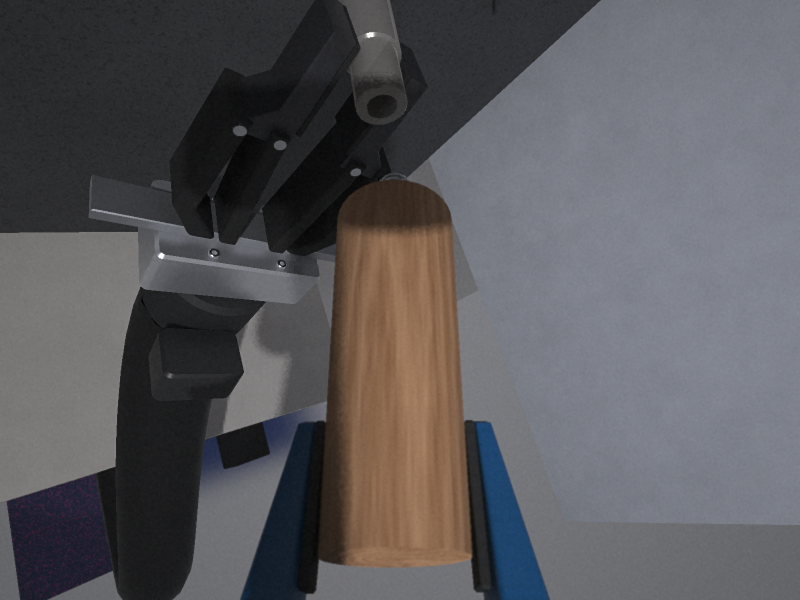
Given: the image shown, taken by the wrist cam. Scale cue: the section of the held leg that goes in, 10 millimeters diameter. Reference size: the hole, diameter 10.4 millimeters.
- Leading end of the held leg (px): x=394, y=184
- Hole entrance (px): x=381, y=106
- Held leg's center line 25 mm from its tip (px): x=394, y=240
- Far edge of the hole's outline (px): x=383, y=117
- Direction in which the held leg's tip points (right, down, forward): [-0.01, -0.80, 0.60]
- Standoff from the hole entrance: 28 mm
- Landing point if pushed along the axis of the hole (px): x=381, y=115

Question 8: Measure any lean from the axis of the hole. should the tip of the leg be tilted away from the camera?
no

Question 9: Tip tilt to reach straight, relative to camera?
19° toward the camera.

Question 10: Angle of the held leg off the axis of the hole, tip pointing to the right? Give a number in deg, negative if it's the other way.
7

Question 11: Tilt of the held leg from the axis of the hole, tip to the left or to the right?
Right

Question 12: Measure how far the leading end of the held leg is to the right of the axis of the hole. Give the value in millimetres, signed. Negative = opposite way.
-1

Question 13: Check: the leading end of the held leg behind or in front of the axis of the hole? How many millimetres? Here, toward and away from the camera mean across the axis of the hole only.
4 mm behind

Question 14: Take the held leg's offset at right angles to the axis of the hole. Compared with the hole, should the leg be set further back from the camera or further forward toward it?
Further forward
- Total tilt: 20°
